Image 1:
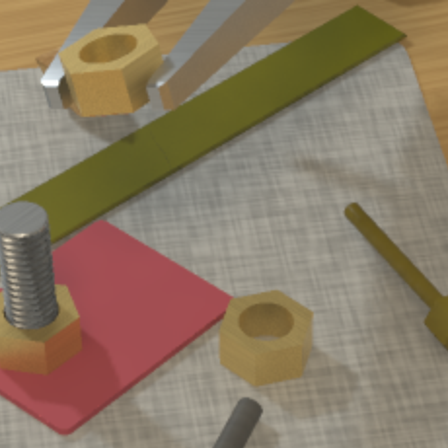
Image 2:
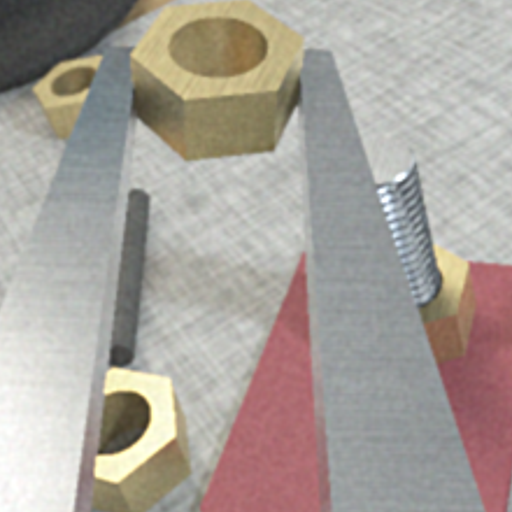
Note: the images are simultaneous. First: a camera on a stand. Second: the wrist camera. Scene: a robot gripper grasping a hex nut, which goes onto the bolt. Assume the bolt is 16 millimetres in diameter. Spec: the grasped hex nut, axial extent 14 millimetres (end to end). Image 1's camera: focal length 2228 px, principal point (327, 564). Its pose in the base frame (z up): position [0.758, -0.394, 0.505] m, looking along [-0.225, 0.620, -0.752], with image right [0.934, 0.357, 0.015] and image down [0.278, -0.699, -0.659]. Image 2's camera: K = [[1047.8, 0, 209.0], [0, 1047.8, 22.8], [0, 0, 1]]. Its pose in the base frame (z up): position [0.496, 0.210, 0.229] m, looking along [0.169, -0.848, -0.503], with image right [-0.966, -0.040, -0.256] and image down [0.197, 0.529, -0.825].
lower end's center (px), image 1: (120, 92)
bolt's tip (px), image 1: (20, 217)
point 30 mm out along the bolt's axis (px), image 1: (11, 133)
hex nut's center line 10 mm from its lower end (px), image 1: (111, 60)
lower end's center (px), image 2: (217, 107)
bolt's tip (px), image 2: (376, 160)
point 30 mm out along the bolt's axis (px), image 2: (349, 41)
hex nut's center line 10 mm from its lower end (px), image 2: (218, 63)
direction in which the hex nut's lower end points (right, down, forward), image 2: [0.00, 0.81, 0.59]
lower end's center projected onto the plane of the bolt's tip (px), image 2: (264, 253)
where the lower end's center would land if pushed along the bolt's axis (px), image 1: (127, 193)

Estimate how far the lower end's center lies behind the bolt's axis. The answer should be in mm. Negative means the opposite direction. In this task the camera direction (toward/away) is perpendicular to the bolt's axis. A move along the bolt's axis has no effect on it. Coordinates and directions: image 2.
-18.3

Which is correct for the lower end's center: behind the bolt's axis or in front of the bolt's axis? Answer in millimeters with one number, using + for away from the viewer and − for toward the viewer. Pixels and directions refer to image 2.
-18.3

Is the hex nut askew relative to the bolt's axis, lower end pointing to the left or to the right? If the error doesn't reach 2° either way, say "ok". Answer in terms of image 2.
left

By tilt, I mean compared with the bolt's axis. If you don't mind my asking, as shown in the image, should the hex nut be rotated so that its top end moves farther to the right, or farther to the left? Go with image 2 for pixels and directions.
Its top end should move 14° farther to the left.

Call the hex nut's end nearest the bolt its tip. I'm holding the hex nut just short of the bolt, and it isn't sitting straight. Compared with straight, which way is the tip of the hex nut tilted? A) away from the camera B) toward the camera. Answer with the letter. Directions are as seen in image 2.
A
